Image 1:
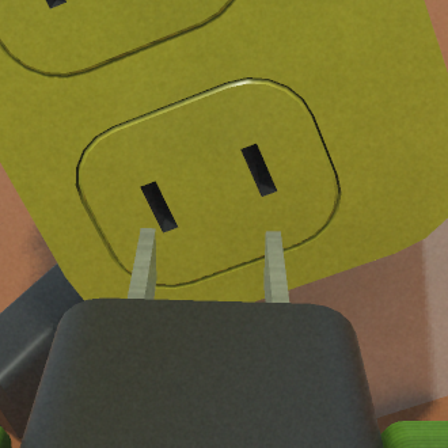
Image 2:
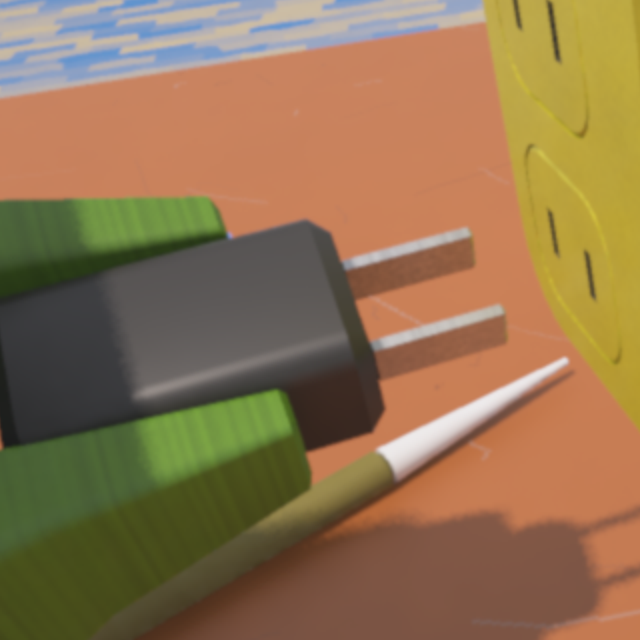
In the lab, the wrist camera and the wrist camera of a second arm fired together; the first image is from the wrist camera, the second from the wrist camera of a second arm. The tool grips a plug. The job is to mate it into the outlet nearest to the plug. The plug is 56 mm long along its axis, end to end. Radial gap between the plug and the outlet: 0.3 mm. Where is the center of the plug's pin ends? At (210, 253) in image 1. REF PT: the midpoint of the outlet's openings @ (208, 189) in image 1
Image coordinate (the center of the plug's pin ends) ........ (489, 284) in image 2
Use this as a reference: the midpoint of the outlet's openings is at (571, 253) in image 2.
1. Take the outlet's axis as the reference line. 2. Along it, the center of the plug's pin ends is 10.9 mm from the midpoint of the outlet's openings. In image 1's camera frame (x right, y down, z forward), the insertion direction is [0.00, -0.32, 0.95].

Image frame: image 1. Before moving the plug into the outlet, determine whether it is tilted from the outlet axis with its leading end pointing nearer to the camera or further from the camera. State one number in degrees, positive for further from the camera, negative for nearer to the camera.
-1

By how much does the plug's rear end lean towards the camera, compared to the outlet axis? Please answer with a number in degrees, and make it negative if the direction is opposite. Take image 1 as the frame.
-1

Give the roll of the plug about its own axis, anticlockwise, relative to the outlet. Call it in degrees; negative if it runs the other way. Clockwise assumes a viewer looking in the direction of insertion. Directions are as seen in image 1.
-23
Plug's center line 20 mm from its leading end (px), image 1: (205, 413)
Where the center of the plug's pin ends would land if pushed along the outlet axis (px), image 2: (571, 259)
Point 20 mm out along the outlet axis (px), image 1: (213, 303)

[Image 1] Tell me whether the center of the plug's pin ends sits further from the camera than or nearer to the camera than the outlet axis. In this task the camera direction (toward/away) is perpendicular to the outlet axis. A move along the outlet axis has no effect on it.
Further

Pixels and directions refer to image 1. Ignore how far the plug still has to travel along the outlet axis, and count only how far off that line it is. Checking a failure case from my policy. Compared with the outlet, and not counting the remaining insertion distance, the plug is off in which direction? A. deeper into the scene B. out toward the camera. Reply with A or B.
A
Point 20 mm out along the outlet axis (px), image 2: (418, 300)

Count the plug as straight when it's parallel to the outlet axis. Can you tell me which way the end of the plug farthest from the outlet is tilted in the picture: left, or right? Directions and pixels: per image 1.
Left

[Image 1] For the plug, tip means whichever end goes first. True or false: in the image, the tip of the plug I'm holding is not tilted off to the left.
True
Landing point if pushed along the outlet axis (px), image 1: (208, 197)
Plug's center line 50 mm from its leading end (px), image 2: (68, 403)

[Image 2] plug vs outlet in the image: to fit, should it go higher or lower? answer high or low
high

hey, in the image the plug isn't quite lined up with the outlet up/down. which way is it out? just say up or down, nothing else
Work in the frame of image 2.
down
